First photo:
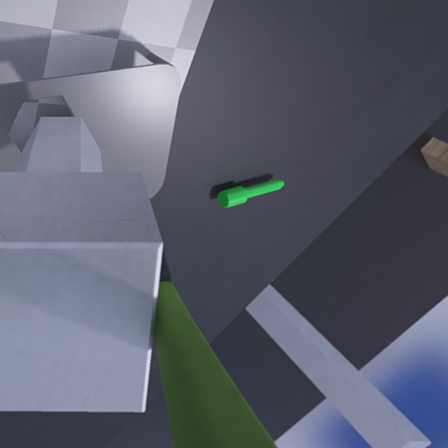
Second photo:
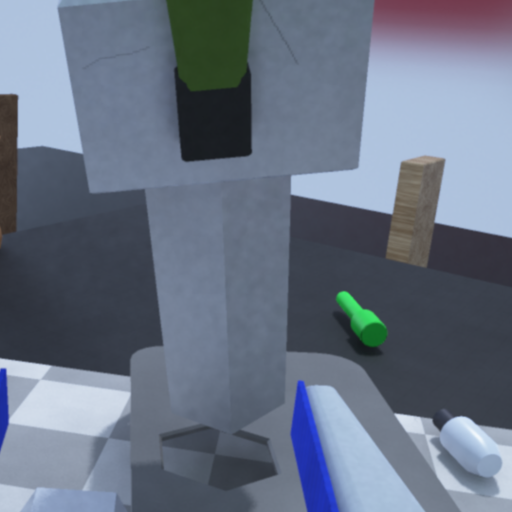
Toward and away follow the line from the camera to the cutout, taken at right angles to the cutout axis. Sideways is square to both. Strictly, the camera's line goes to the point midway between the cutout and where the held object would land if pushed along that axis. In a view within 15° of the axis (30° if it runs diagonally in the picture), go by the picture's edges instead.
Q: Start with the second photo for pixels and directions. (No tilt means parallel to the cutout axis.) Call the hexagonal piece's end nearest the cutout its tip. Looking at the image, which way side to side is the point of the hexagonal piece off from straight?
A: Right
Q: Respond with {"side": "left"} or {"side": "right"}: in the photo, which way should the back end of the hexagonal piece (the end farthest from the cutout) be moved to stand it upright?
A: {"side": "right"}
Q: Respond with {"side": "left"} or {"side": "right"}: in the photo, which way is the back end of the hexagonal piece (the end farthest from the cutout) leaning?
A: {"side": "left"}
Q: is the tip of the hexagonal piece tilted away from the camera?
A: yes
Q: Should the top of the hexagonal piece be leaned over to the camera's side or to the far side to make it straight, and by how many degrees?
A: To the far side, 25 degrees.
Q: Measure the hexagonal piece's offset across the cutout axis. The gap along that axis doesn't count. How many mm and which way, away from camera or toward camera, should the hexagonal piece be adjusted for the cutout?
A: 1.1 mm toward the camera.
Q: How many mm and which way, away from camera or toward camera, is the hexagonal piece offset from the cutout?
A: 1.1 mm away from the camera.
